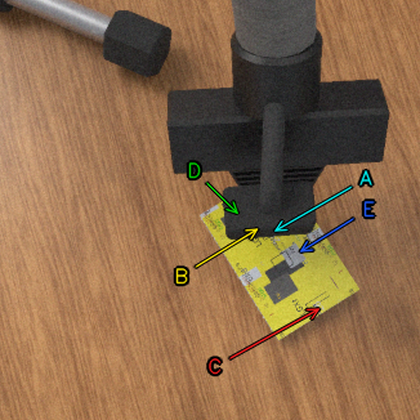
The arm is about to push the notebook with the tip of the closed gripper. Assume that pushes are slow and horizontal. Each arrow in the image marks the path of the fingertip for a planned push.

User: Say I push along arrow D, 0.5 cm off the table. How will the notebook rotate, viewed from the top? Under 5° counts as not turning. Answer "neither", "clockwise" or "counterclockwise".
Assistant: neither
